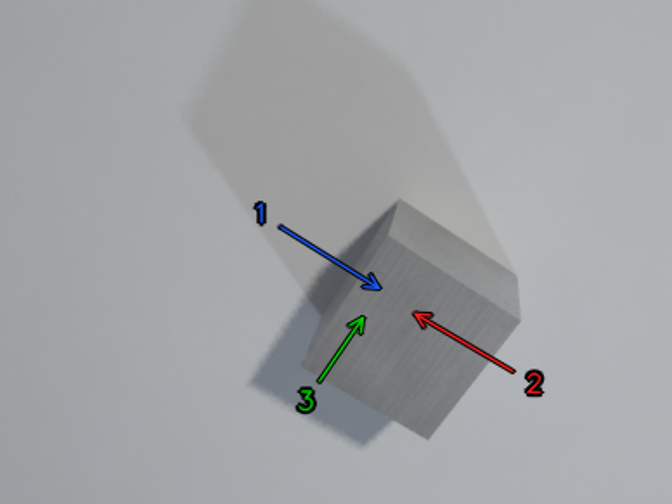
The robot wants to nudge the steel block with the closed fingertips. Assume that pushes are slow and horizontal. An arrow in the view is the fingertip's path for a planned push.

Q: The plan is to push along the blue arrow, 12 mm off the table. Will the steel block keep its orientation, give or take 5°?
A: Yes
